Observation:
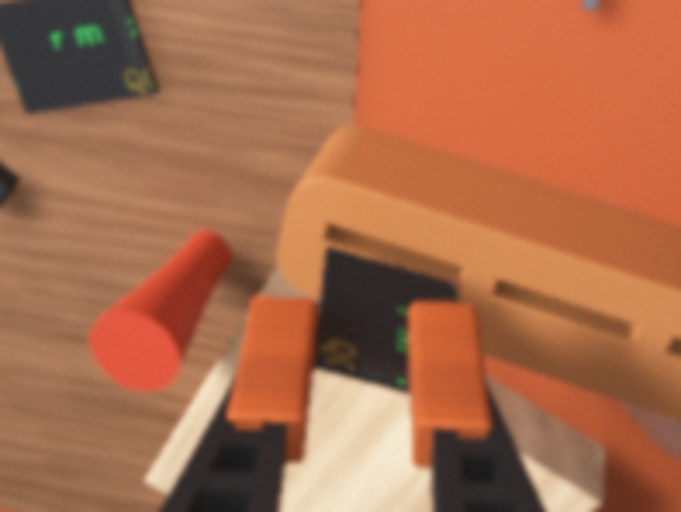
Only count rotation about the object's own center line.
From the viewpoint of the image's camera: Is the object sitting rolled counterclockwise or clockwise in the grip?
clockwise
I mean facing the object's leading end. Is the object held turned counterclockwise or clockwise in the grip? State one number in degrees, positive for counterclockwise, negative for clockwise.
17
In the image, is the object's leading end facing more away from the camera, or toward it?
away
